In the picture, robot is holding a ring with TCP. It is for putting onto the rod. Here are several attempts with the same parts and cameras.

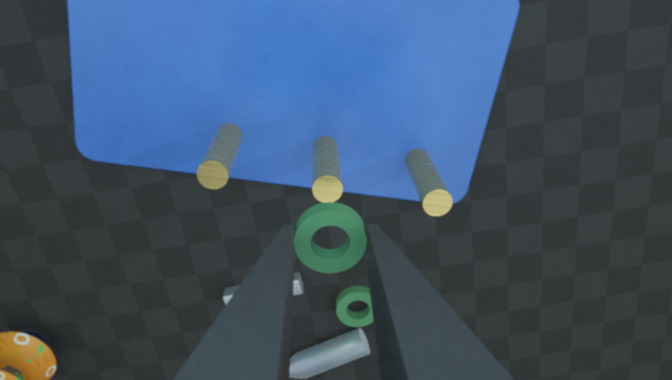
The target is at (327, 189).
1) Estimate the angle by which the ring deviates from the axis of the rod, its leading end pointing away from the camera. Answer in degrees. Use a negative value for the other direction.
0.0
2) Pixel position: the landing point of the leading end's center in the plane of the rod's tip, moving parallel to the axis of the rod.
(327, 189)

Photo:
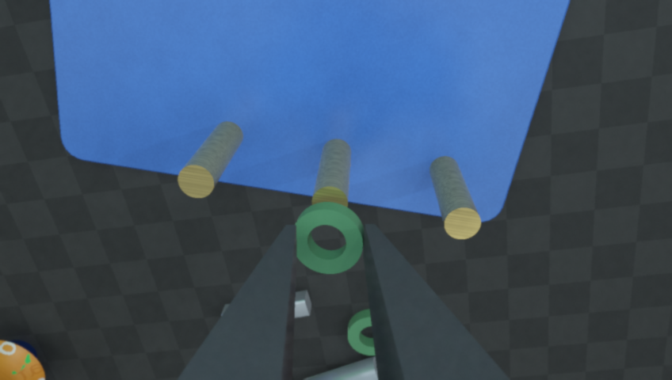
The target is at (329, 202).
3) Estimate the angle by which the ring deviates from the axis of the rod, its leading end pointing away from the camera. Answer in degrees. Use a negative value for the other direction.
2.0
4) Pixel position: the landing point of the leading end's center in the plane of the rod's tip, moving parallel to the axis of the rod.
(330, 229)

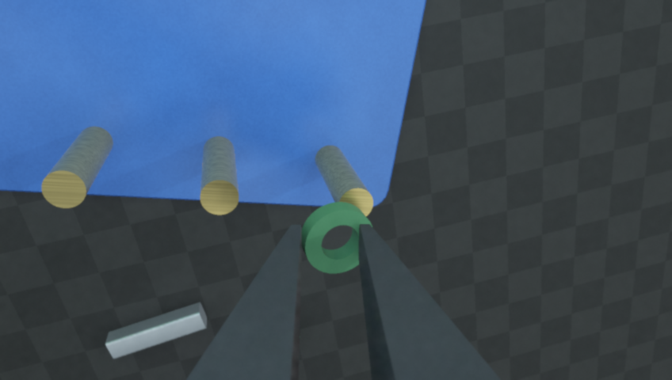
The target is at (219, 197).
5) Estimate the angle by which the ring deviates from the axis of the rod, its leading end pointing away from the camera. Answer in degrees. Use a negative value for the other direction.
-2.8
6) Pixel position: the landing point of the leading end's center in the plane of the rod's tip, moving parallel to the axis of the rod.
(332, 229)

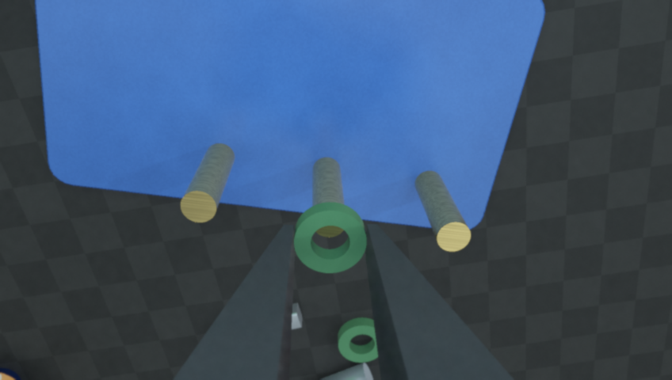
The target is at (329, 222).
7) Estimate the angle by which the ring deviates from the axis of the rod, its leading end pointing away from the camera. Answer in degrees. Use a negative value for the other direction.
0.0
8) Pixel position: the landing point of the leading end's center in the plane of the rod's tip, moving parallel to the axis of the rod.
(329, 222)

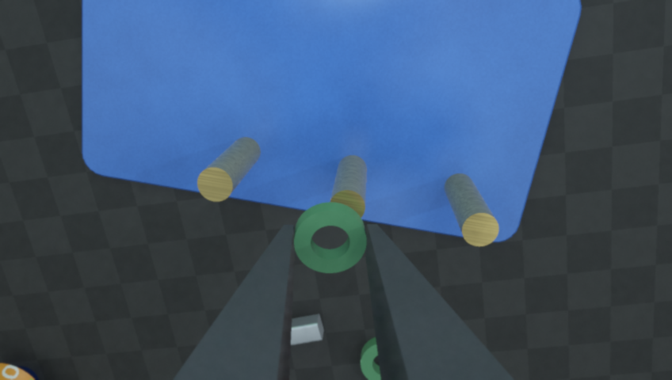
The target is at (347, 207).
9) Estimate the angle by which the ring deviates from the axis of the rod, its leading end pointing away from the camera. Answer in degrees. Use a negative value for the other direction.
-6.1
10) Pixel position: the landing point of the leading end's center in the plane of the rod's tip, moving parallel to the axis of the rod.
(330, 230)

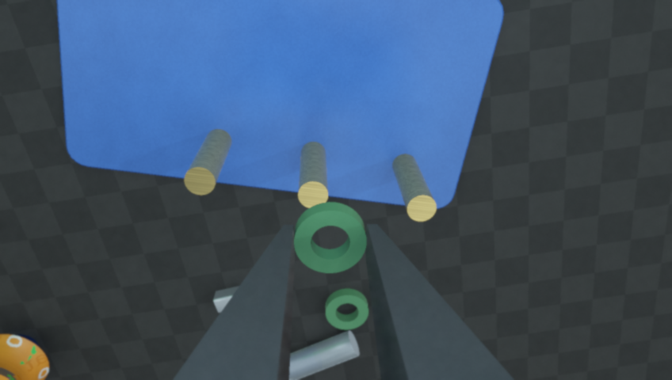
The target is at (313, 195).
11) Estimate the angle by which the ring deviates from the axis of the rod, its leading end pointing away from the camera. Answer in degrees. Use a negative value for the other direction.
0.0
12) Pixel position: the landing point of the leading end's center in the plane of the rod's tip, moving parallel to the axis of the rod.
(327, 186)

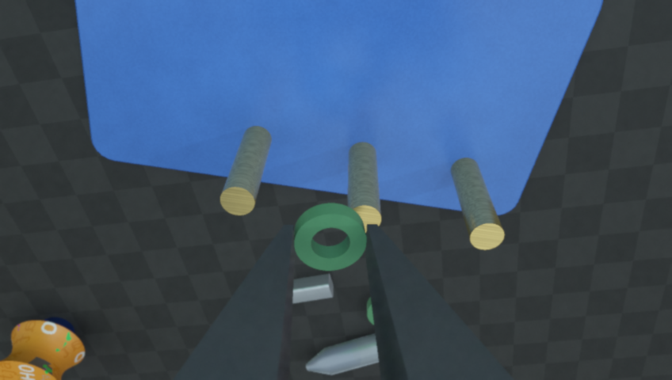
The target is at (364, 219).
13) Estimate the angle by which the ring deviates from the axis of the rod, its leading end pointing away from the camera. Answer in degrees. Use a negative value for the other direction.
0.3
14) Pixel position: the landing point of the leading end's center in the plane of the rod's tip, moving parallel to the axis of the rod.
(330, 212)
